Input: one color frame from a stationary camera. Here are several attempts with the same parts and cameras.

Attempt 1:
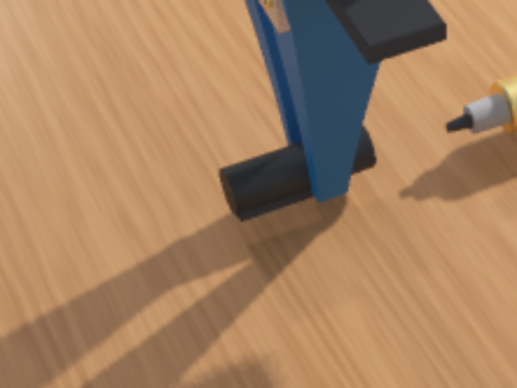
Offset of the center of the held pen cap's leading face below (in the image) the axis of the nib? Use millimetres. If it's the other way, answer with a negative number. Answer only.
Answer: -4
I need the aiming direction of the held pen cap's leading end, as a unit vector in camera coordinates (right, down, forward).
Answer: [0.89, -0.30, 0.35]

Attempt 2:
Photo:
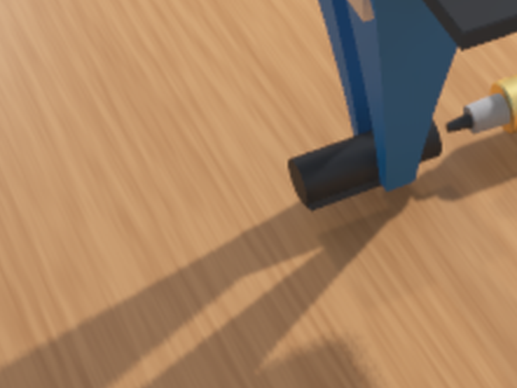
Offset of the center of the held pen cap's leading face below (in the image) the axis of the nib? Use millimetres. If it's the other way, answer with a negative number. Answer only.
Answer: 0
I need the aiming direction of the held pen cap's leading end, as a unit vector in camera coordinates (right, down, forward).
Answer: [0.88, -0.31, 0.36]

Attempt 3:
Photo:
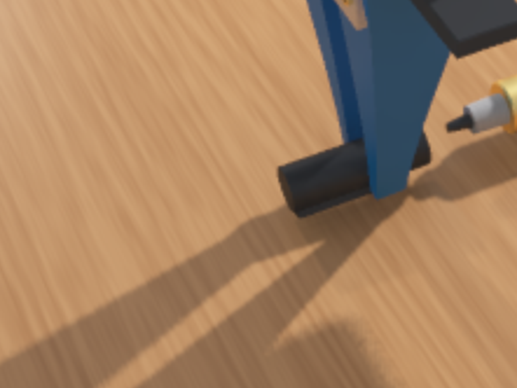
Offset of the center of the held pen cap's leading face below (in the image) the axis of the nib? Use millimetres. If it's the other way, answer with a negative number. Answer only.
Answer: 1
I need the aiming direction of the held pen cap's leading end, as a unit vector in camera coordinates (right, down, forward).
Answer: [0.90, -0.30, 0.32]

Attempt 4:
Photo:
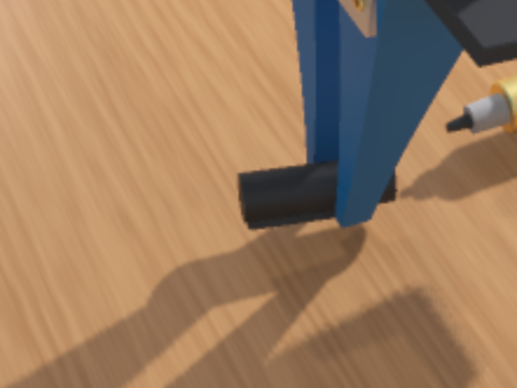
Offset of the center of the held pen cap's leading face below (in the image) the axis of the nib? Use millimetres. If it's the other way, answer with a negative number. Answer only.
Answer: 9
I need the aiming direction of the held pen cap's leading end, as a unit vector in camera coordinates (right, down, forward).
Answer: [0.96, -0.11, 0.27]

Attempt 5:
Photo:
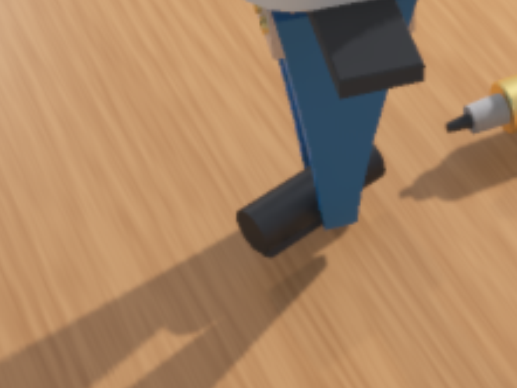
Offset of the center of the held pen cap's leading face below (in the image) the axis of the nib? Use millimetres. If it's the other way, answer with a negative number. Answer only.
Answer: 0
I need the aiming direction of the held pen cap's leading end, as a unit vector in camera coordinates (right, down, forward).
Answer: [0.72, -0.46, 0.52]
